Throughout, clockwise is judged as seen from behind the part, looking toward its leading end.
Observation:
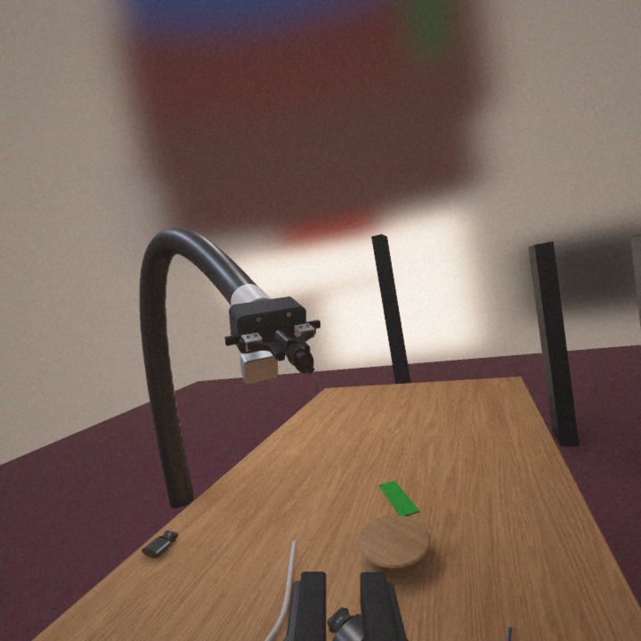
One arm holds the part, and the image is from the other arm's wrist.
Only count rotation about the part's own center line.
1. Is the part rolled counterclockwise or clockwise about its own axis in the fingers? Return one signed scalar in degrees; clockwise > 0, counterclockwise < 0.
+27
